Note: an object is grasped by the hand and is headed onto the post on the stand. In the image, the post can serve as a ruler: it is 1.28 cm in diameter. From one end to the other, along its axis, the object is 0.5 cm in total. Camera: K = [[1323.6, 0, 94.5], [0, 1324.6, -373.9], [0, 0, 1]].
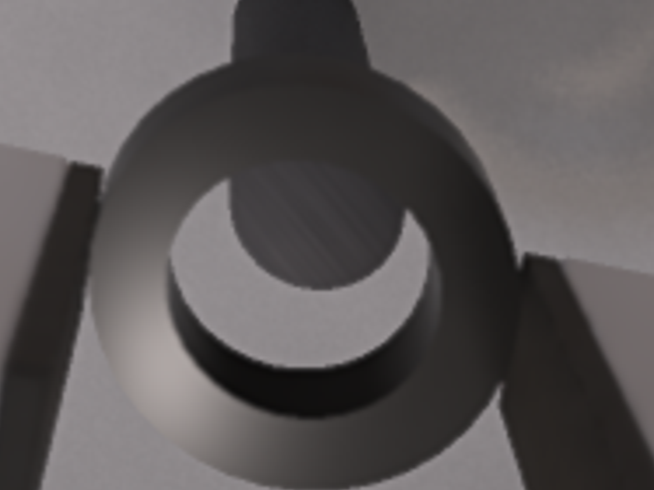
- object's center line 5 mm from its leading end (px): [301, 288]
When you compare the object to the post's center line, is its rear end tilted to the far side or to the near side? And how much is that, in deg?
3° to the far side
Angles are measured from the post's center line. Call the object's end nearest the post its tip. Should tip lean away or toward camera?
away
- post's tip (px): [316, 205]
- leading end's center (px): [297, 246]
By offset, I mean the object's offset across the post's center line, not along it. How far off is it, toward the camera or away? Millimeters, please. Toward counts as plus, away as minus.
-0.9 mm
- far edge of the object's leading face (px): [317, 436]
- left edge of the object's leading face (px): [98, 256]
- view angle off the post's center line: 26°
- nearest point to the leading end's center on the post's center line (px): [320, 232]
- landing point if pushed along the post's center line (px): [295, 218]
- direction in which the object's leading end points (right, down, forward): [0.10, -0.09, 0.99]
